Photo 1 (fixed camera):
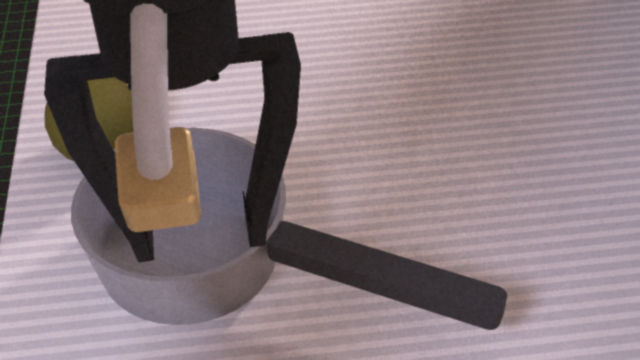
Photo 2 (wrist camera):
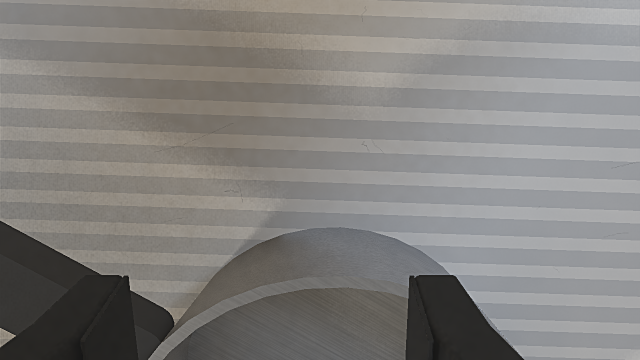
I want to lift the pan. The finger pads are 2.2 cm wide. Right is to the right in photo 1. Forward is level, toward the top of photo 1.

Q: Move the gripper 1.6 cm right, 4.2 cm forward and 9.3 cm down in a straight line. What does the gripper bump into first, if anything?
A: The pan
